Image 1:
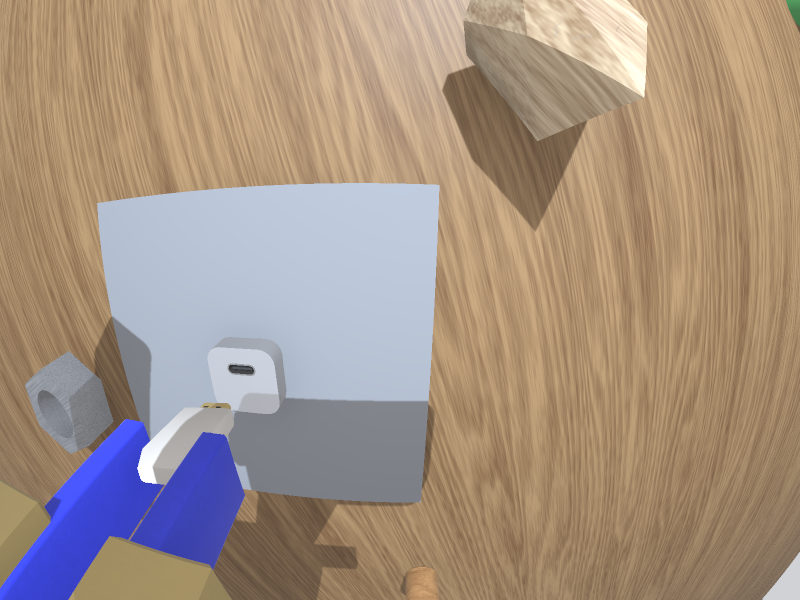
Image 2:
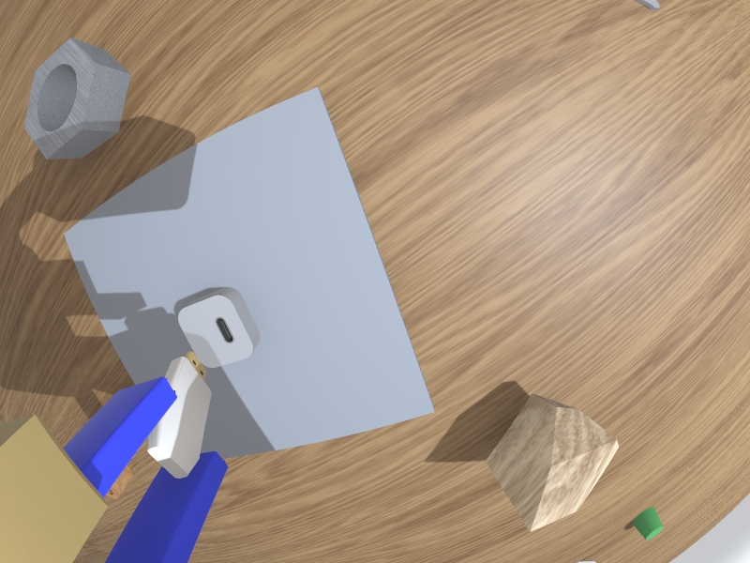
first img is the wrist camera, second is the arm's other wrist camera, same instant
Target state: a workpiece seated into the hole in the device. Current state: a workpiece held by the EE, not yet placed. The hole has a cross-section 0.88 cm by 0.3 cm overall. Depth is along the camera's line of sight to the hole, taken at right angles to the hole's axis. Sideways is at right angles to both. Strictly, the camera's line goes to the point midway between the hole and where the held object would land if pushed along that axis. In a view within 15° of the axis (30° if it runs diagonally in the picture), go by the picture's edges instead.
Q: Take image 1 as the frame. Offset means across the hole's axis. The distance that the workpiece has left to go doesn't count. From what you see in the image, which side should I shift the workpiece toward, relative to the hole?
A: The left
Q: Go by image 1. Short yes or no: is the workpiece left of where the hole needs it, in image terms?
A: No
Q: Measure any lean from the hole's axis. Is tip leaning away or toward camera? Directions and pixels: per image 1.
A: away
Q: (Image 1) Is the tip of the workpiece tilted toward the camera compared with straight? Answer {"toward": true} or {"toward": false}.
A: {"toward": false}
